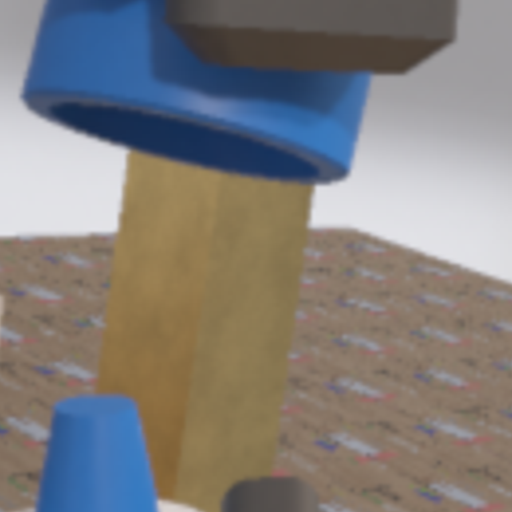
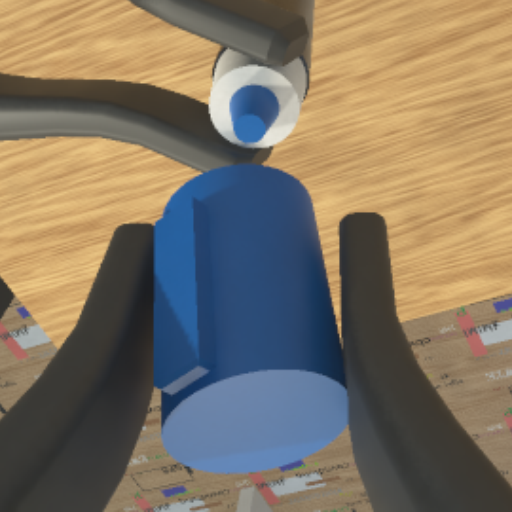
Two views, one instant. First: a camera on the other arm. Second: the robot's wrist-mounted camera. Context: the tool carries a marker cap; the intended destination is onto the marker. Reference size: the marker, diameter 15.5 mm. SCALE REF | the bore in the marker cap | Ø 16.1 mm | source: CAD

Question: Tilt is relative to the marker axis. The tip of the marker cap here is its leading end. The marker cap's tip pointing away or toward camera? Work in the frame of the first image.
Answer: toward

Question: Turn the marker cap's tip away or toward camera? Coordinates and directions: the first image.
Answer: away

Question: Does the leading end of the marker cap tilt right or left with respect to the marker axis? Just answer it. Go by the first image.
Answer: Left

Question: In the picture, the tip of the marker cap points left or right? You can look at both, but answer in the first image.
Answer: left

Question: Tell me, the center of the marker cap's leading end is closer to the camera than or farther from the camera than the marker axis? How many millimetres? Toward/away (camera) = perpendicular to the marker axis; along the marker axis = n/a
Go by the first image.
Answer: Farther, 1.1 mm

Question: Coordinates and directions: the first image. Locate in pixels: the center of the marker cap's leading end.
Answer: (185, 143)

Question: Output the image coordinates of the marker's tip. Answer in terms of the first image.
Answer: (94, 404)

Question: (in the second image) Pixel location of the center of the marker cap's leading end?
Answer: (238, 216)

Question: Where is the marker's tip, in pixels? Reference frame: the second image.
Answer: (249, 129)

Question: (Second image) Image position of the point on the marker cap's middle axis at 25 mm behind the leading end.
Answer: (256, 396)

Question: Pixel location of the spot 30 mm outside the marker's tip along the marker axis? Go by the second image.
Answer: (223, 246)

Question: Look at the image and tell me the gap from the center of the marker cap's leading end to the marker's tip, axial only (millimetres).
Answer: 14.9 mm

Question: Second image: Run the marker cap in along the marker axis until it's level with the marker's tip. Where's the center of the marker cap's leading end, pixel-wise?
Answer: (249, 162)

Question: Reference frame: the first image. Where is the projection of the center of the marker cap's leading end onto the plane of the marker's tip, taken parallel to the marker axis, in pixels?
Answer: (188, 397)
